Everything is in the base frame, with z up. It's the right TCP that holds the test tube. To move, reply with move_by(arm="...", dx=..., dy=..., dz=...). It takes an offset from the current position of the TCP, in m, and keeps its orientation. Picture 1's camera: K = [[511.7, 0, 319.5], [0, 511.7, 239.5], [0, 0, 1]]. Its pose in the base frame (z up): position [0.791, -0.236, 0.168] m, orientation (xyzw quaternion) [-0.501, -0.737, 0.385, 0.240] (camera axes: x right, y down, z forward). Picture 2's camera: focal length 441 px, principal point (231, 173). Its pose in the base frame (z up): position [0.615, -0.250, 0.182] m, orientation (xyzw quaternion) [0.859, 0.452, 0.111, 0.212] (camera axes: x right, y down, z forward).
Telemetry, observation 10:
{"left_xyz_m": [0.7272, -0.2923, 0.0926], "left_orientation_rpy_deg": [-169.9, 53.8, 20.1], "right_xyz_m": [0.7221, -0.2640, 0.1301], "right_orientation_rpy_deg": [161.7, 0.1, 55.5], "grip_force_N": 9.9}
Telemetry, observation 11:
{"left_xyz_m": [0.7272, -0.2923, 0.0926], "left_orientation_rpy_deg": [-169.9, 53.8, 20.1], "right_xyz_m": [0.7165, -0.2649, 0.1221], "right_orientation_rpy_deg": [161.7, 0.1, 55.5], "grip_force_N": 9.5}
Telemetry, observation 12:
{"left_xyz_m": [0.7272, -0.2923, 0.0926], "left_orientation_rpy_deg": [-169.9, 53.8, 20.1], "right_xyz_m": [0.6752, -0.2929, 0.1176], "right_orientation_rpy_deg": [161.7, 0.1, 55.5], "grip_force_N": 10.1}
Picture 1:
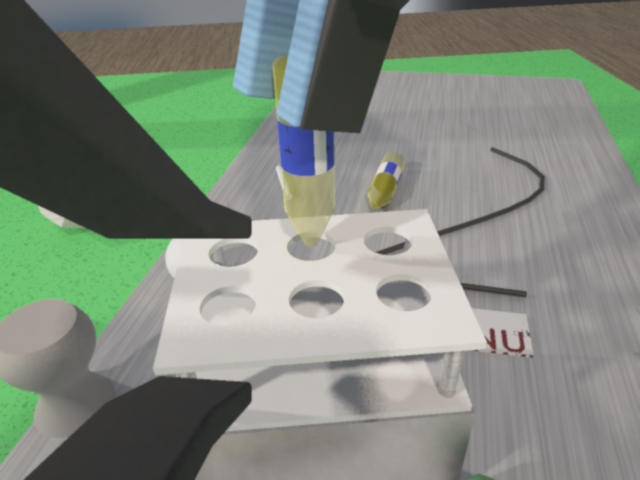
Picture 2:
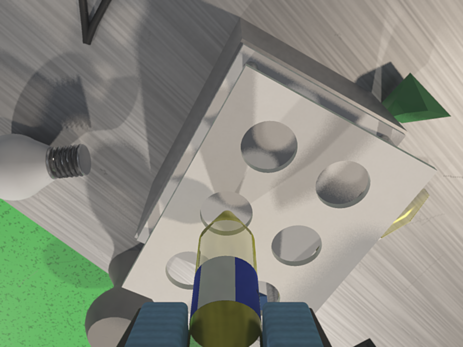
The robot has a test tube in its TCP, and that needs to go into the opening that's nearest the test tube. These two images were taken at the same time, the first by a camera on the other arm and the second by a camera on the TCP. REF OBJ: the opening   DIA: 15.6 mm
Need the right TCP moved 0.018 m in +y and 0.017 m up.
move_by(arm="right", dx=0.0000, dy=0.0180, dz=0.0170)
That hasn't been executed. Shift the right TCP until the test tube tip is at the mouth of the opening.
move_by(arm="right", dx=-0.0001, dy=-0.0003, dz=-0.0010)
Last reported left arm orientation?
[-169.9, 53.8, 20.1]
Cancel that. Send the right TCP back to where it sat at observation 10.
move_by(arm="right", dx=0.0469, dy=0.0289, dz=0.0125)
